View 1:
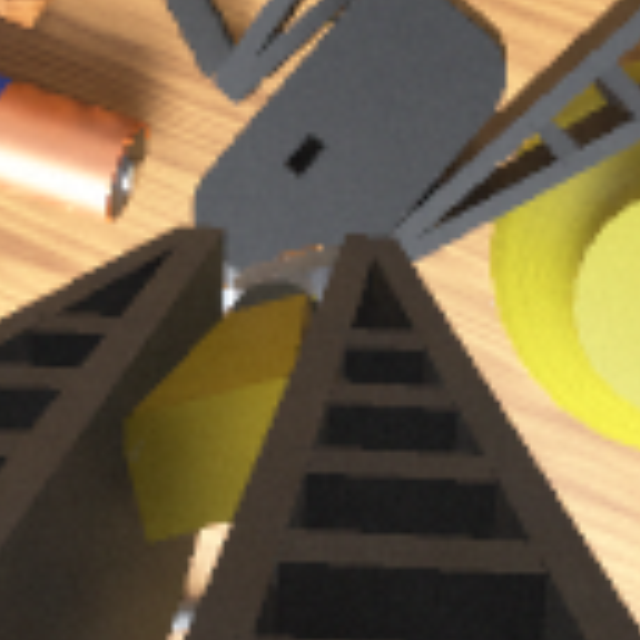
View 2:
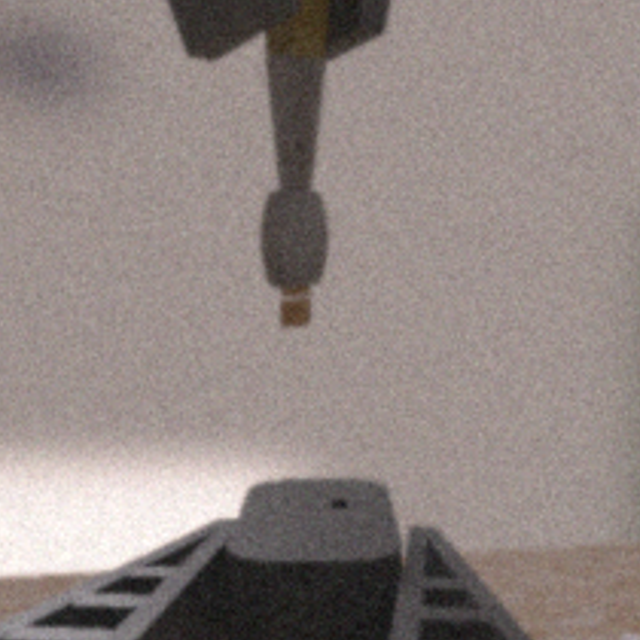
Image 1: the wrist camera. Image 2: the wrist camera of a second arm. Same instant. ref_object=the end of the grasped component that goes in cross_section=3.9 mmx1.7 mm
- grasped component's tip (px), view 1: (303, 258)
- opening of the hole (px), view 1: (304, 155)
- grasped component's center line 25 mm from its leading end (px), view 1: (280, 314)
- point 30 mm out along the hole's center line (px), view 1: (261, 215)
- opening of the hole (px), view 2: (339, 504)
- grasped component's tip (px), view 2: (295, 325)
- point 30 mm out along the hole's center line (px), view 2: (342, 257)
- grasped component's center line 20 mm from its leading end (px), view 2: (295, 156)
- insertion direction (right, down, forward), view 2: [-0.03, 0.99, 0.14]
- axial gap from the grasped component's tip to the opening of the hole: 21.6 mm
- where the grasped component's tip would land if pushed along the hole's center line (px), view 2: (294, 499)
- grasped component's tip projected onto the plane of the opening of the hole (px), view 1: (329, 210)

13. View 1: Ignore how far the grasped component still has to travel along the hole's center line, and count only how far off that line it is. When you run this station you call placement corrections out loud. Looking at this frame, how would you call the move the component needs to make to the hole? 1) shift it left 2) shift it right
1

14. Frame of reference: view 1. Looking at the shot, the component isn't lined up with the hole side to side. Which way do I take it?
Left

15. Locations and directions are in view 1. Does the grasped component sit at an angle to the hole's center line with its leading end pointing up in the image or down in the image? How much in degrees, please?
4° down

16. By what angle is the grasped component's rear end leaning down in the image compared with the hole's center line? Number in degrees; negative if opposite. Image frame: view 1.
-4

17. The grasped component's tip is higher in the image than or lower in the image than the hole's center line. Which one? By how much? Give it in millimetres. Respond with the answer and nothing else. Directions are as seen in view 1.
5.7 mm lower

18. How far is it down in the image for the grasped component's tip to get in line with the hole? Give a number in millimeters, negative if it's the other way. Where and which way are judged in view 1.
-5.7

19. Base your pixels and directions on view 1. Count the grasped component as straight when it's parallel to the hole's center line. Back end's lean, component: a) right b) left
a

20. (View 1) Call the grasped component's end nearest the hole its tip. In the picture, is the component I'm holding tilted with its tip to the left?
Yes

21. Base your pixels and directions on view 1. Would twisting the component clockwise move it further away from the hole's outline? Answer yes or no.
Yes

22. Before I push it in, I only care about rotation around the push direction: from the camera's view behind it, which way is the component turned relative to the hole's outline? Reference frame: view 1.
Clockwise

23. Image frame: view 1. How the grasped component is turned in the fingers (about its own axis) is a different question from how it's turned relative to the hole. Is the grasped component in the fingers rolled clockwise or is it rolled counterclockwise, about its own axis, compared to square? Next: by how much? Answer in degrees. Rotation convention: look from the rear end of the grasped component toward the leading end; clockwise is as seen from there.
Hard to tell from this view: somewhere between 1° counterclockwise and 34° counterclockwise. A closer look or another angle would help.

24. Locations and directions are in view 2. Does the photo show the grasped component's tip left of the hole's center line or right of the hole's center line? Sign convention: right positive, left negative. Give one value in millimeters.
-5.5
